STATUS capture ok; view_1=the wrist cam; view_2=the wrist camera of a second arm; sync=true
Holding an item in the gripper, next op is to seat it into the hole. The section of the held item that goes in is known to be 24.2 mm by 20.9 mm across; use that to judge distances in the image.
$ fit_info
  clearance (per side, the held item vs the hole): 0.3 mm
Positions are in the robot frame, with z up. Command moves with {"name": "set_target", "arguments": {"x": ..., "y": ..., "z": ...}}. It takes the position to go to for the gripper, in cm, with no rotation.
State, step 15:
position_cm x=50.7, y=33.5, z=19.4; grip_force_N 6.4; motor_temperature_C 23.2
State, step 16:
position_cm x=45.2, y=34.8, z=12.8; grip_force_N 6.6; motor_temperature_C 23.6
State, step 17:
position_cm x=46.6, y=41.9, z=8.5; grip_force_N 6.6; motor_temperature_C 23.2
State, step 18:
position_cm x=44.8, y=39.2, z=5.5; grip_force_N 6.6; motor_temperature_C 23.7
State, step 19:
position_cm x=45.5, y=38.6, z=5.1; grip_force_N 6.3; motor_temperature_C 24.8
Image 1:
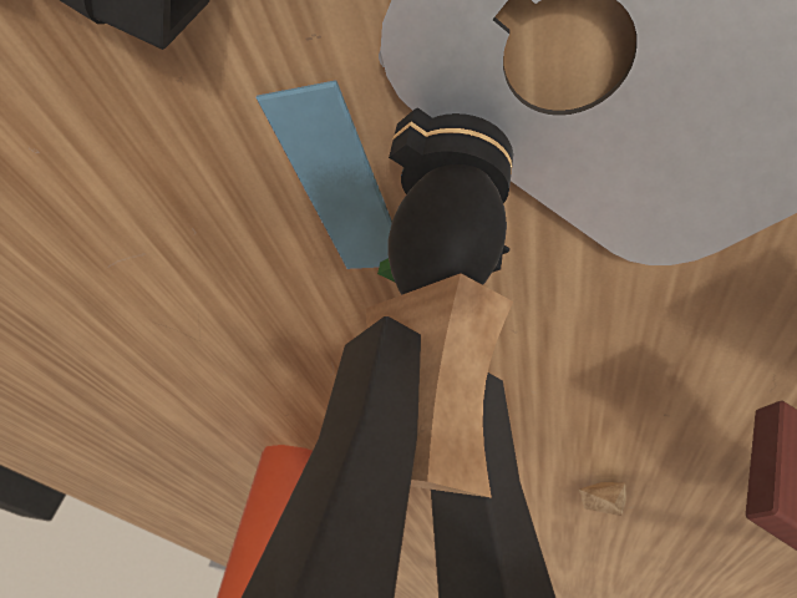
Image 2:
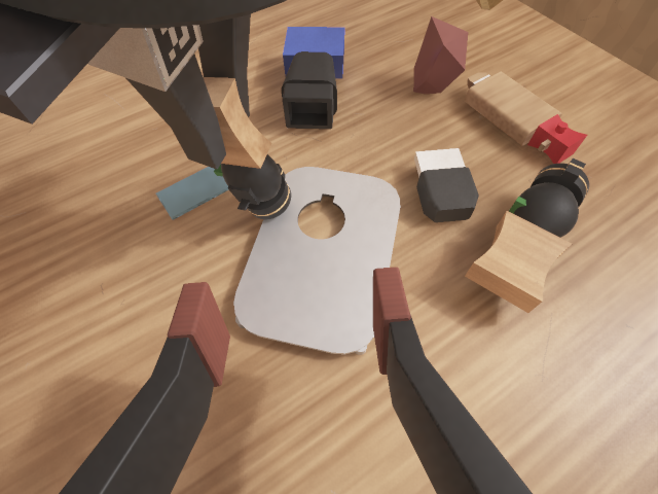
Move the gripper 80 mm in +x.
{"name": "set_target", "arguments": {"x": 53.5, "y": 38.6, "z": 5.1}}
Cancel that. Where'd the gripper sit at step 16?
x=45.2, y=34.8, z=12.8
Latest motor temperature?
24.8 C
